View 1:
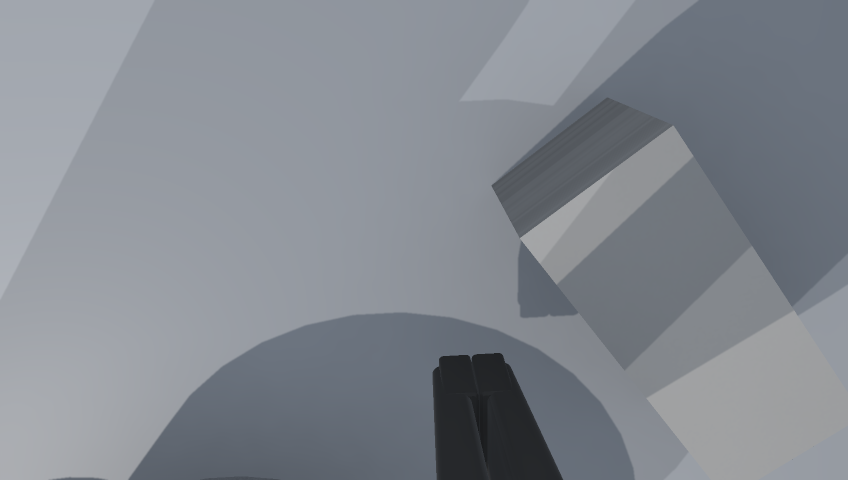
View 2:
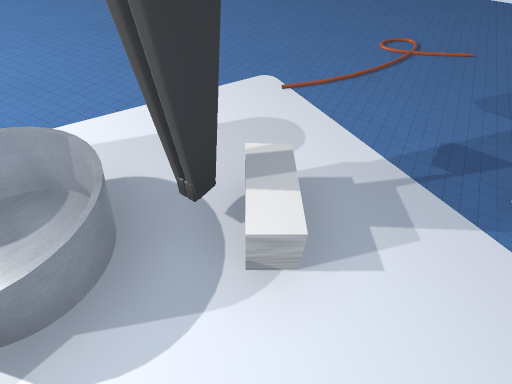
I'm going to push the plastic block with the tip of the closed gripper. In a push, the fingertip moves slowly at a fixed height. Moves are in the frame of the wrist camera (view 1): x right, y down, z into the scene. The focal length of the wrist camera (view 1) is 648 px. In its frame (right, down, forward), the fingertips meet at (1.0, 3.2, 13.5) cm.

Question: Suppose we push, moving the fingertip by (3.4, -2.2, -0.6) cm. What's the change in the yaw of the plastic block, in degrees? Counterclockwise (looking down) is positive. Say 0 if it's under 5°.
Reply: -29
